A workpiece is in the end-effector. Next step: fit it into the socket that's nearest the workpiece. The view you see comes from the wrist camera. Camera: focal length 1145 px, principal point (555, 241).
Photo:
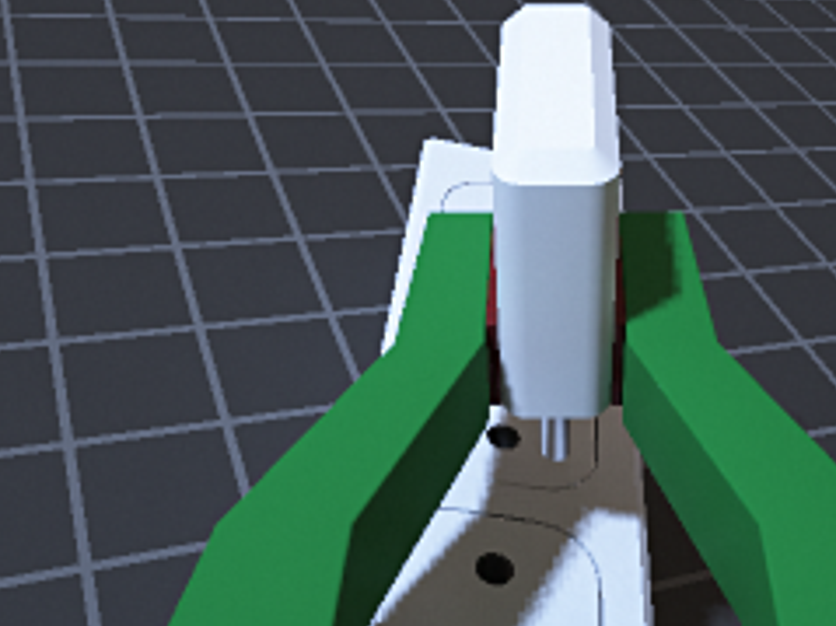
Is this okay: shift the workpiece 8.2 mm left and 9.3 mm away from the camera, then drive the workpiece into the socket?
Not yet. Tilt the workpiece's tail end 12.1° right and 5.3° away from the camera, pivoting on its tip. Then make that move, and push it straight in.
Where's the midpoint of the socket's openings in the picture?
(506, 396)
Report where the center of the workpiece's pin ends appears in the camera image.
(555, 405)
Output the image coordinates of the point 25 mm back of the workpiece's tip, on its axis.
(555, 283)
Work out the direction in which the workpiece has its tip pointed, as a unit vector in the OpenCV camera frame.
[0.00, 0.79, 0.62]
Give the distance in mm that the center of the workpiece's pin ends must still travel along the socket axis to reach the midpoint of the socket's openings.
9.5 mm
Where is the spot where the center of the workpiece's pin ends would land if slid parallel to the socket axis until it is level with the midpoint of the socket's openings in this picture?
(542, 448)
